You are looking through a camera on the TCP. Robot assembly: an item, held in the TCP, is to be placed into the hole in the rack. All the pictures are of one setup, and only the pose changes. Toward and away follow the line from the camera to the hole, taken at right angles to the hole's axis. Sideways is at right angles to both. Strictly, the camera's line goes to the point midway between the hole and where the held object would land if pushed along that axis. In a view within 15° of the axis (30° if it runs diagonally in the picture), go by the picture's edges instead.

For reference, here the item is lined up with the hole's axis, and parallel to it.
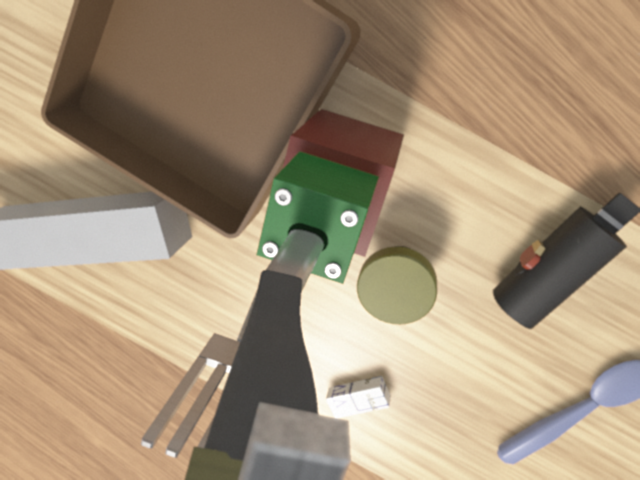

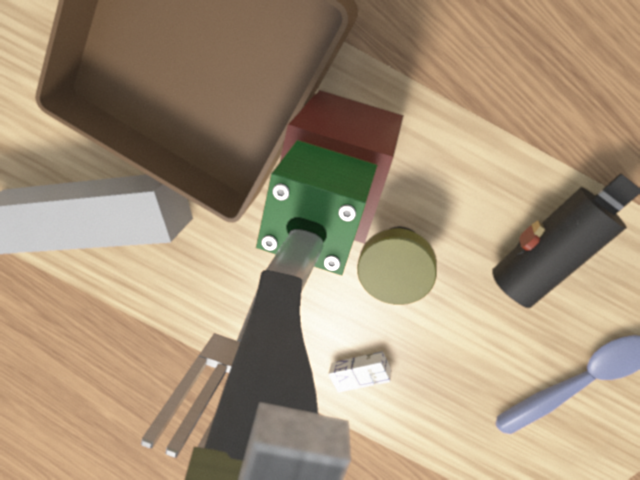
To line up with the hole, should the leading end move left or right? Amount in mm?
1.6 mm left
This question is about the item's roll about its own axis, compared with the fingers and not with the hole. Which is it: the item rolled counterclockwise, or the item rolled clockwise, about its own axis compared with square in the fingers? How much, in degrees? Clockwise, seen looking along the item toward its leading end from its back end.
0.0 degrees
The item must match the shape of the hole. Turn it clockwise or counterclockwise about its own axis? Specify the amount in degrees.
0.0 degrees
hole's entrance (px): [306, 231]

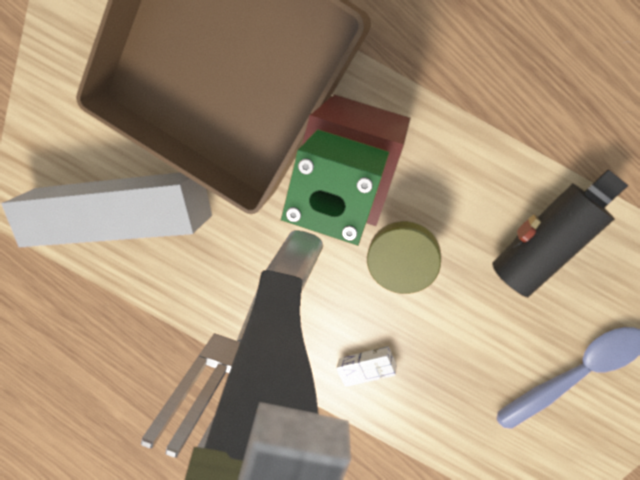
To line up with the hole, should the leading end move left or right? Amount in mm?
0.1 mm right
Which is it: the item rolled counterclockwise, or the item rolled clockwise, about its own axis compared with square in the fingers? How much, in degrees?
0.0 degrees
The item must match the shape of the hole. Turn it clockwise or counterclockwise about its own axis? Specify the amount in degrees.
0.0 degrees
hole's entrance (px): [327, 203]

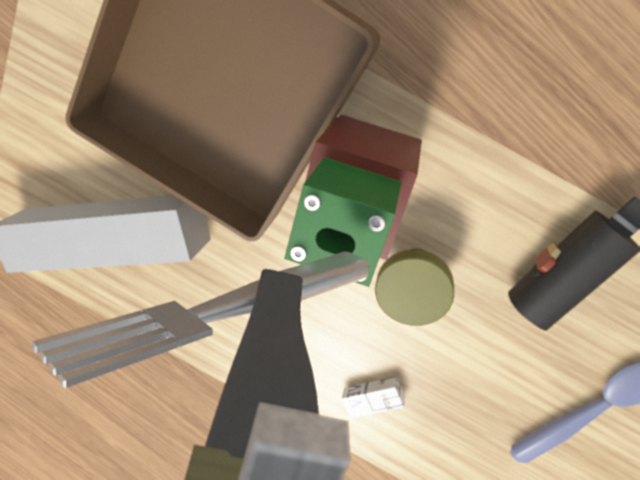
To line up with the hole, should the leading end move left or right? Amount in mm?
11.8 mm left
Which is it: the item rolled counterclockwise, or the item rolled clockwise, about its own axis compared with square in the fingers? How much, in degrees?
9.5 degrees counterclockwise
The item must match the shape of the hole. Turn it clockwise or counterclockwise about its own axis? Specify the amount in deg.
9.7 degrees clockwise
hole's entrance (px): [335, 242]
